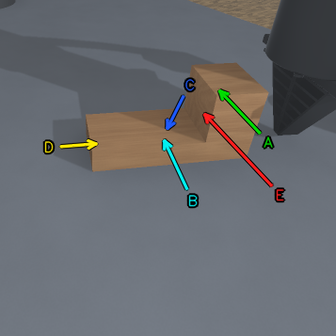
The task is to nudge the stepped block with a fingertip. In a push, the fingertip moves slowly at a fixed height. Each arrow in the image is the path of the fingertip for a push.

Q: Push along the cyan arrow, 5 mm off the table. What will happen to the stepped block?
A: It slides, and turns clockwise by about 25° (seen from above).

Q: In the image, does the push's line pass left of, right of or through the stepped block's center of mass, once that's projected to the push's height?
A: Left of it

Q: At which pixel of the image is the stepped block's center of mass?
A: (186, 122)

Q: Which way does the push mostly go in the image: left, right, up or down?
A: up
